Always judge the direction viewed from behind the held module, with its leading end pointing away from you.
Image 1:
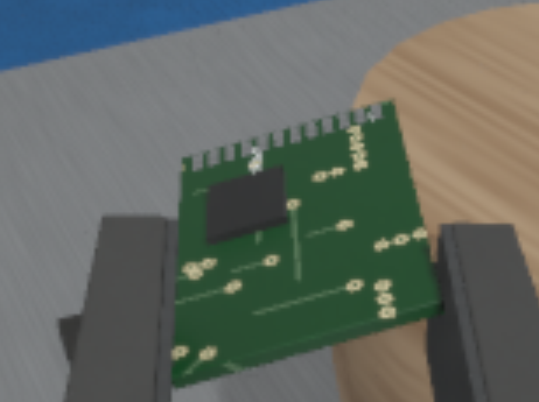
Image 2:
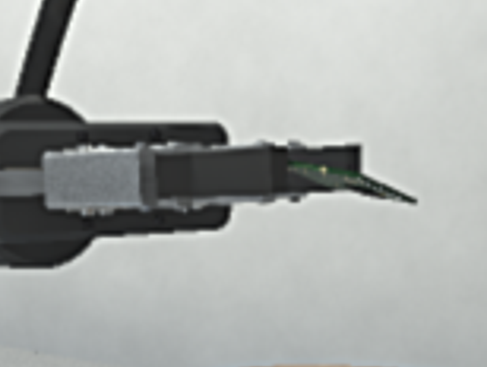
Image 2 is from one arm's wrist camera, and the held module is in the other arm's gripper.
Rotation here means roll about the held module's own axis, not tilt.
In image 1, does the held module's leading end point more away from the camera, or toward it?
away
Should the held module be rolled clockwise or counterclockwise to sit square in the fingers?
clockwise
